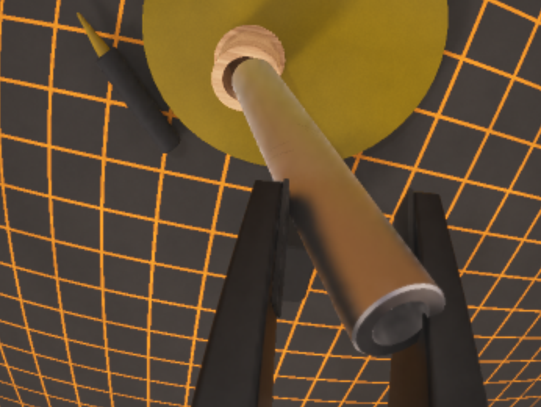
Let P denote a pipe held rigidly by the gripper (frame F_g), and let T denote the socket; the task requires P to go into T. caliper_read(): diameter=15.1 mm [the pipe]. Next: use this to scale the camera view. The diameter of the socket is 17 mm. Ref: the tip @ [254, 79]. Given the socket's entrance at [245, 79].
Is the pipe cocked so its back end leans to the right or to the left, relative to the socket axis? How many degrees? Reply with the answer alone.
Right, 13°
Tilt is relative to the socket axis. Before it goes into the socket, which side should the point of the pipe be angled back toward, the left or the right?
It should be angled back toward the right.
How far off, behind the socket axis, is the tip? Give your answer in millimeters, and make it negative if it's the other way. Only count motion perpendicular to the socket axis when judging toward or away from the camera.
-3.3
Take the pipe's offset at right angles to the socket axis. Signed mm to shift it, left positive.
2.8 mm
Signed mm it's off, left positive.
-2.8 mm
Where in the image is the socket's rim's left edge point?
[222, 76]
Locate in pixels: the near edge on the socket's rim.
[249, 56]
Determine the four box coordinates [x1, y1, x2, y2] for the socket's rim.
[222, 56, 269, 101]
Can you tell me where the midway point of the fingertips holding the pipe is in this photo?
[345, 198]
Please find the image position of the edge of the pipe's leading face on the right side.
[275, 81]
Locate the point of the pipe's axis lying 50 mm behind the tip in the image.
[293, 147]
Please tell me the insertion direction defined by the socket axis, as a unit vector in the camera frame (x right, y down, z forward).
[-0.16, -0.50, 0.85]
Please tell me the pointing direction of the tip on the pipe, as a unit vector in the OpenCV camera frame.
[-0.37, -0.49, 0.79]
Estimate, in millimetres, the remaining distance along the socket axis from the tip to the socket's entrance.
8.7 mm
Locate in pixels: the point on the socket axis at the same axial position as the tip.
[244, 87]
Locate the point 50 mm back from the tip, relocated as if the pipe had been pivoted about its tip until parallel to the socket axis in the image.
[246, 149]
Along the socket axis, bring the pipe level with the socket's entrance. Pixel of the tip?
[255, 71]
